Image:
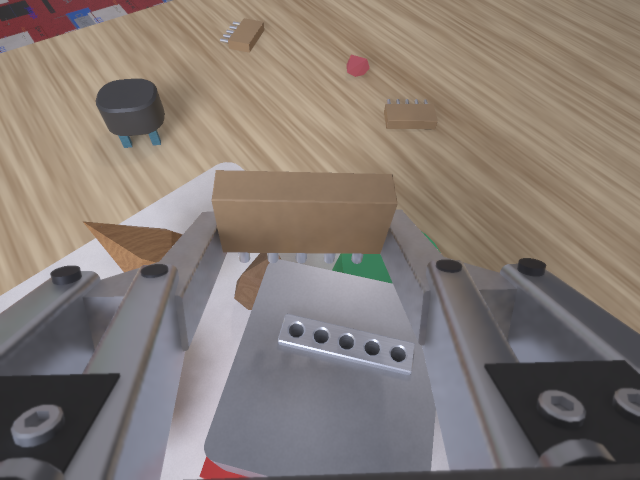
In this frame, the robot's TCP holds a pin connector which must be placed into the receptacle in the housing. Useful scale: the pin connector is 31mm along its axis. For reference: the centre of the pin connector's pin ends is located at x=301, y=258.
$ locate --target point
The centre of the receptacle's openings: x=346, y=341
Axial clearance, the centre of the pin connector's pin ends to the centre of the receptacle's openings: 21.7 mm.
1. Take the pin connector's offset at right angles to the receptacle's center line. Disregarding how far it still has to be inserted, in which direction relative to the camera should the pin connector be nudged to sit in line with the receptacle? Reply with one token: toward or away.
toward
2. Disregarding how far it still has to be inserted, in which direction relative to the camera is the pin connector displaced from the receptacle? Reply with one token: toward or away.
away
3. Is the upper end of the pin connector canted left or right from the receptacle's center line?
right
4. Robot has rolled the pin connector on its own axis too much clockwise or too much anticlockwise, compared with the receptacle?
anticlockwise
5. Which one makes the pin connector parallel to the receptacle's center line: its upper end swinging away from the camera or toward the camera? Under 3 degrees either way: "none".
none
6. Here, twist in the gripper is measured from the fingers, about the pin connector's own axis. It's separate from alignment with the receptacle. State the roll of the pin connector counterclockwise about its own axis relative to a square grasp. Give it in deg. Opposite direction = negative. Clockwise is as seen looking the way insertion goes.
0
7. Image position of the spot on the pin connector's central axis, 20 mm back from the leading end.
x=303, y=216
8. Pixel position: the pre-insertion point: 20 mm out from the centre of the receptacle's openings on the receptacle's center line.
x=352, y=314
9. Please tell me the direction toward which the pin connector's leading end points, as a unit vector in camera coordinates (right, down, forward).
[-0.07, 0.56, 0.83]
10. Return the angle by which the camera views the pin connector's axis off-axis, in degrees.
31
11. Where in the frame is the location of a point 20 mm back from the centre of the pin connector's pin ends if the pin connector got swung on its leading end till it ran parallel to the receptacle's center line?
x=300, y=216
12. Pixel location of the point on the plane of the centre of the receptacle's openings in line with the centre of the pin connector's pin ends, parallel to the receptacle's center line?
x=302, y=293
